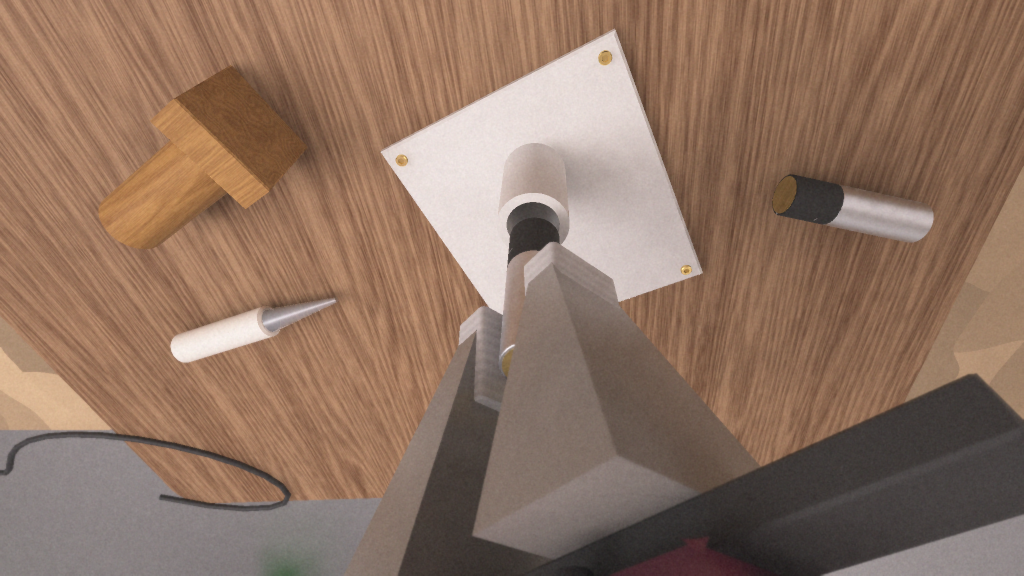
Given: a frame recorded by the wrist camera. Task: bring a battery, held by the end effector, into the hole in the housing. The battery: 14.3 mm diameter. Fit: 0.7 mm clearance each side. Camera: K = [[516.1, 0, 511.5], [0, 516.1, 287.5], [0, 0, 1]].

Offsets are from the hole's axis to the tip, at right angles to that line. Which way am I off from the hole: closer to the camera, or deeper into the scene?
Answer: Deeper into the scene.
